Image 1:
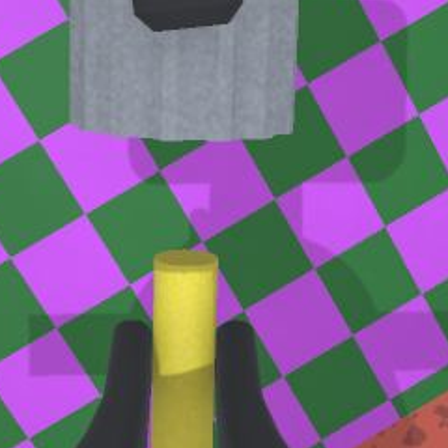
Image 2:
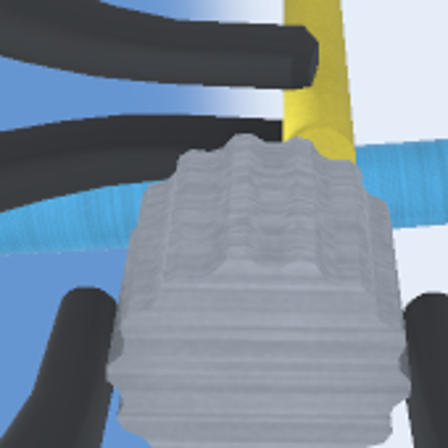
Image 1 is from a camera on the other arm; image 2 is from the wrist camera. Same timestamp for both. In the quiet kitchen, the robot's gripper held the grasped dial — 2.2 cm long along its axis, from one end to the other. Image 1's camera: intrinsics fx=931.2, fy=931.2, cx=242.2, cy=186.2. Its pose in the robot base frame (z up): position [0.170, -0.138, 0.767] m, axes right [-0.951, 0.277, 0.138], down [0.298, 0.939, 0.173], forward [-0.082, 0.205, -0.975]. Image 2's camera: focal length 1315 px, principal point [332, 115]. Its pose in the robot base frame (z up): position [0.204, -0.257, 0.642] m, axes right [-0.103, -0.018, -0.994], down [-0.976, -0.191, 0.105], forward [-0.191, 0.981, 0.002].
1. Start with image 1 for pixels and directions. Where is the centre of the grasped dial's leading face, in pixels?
[183, 125]
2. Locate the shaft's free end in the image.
[186, 257]
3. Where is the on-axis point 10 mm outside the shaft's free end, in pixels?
[187, 185]
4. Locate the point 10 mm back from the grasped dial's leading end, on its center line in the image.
[185, 44]
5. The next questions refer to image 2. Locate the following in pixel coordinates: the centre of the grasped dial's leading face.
[263, 246]
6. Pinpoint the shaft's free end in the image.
[319, 159]
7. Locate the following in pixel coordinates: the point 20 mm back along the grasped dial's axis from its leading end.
[260, 370]
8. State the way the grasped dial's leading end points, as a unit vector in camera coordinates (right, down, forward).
[-0.03, -0.49, 0.87]
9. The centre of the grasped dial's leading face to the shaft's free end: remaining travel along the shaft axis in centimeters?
1.87 cm
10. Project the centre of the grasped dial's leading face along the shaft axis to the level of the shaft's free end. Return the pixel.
[265, 155]
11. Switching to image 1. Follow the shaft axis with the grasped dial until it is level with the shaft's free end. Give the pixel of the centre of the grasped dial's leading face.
[180, 270]
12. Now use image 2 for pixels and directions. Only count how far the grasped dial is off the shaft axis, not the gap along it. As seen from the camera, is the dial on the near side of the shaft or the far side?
near
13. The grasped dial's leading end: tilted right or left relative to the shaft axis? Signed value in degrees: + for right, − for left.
0
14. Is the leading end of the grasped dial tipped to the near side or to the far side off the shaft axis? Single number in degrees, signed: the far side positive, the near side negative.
0
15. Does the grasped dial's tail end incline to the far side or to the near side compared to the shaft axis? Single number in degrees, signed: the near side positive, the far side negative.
0
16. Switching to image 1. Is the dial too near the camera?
Yes
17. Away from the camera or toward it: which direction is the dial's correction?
Away from the camera.
